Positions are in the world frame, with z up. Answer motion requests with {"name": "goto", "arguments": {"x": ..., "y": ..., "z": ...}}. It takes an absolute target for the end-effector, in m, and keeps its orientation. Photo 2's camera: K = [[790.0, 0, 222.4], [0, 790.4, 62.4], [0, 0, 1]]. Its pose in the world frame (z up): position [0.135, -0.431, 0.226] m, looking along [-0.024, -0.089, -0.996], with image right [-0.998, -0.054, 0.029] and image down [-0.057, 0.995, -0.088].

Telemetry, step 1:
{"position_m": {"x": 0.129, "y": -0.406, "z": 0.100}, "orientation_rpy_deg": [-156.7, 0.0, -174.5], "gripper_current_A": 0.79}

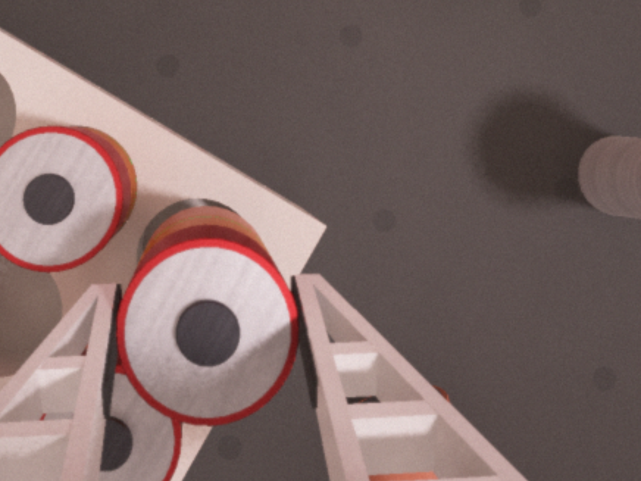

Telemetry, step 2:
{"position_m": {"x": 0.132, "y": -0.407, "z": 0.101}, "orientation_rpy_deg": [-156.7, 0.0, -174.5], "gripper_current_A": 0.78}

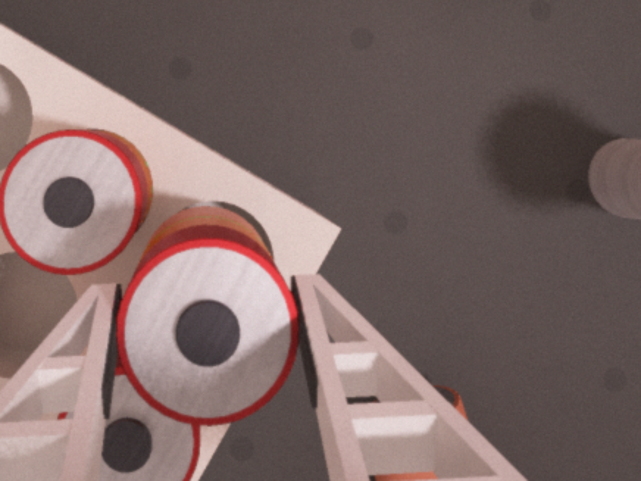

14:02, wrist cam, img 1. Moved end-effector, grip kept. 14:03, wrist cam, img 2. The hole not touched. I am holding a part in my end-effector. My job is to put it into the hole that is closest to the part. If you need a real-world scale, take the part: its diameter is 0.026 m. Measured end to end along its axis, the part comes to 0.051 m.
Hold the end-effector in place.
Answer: {"name": "goto", "arguments": {"x": 0.132, "y": -0.407, "z": 0.101}}
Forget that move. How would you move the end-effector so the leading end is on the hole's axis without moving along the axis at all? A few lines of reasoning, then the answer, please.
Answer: Now at {"x": 0.132, "y": -0.407, "z": 0.101}
Move by {"x": -0.002, "y": 0.000, "z": 0.000}
x: 0.132 - 0.002 = 0.130
y: -0.407 + 0.000 = -0.407
z: 0.101 + 0.000 = 0.101
Final answer: {"name": "goto", "arguments": {"x": 0.130, "y": -0.407, "z": 0.101}}
